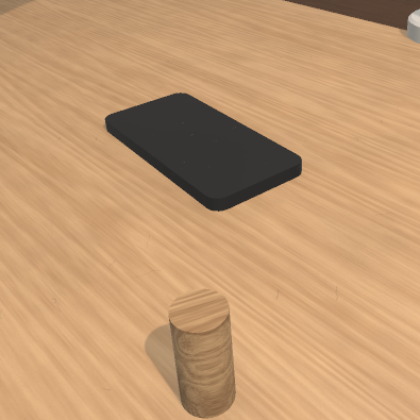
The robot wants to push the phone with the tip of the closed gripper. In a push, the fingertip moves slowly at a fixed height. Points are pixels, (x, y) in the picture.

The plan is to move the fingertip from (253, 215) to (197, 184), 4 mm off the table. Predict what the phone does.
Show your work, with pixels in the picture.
In the picture, it goes mostly left.
The center of mass is at (196, 142).
The push's line passes below the center of mass.
Pushing left, below the center of mass, turns it clockwise.
Answer: It slides, and turns clockwise by about 10° (seen from above).
